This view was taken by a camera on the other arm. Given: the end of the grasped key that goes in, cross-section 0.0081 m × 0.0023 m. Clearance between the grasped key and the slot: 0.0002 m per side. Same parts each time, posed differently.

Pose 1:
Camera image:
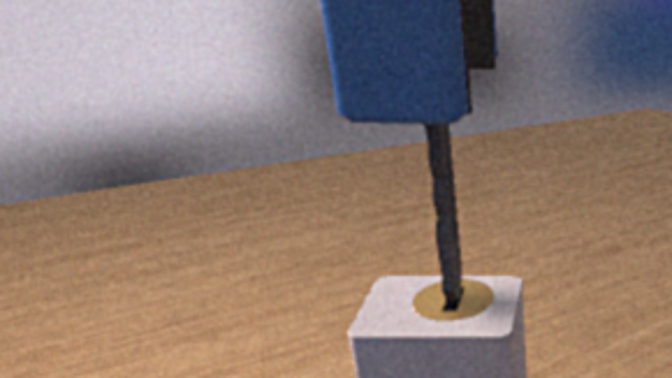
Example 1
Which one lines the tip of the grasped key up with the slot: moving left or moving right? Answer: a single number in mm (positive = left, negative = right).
0

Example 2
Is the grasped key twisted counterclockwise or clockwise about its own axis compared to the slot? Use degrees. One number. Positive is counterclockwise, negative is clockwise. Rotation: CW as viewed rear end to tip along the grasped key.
0
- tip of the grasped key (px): [453, 296]

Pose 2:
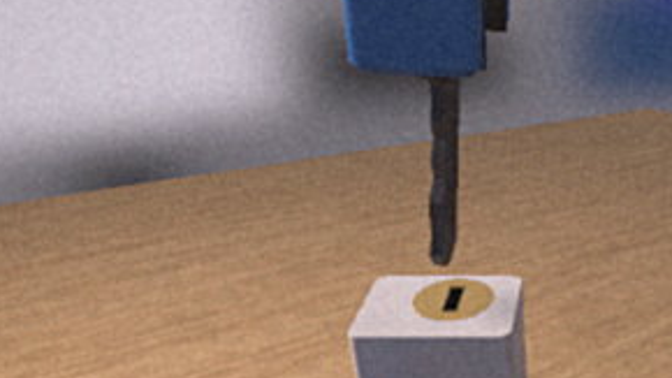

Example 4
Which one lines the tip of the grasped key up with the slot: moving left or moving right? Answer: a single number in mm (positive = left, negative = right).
-1

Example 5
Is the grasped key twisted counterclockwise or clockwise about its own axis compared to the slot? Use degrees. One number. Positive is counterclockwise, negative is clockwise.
-9
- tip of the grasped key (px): [442, 262]

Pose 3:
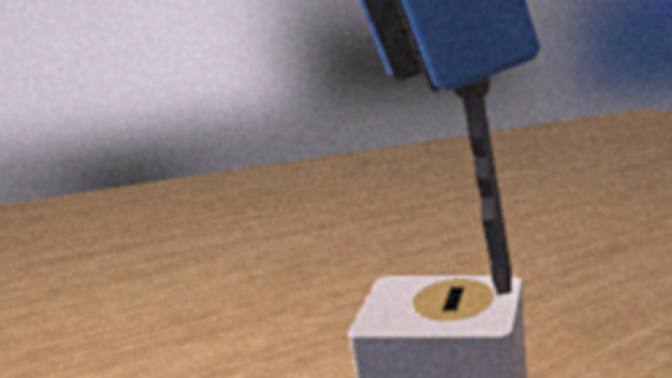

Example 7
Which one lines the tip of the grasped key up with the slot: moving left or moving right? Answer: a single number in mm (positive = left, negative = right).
9

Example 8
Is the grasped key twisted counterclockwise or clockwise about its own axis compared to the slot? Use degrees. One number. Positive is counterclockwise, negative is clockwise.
0
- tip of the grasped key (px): [504, 293]
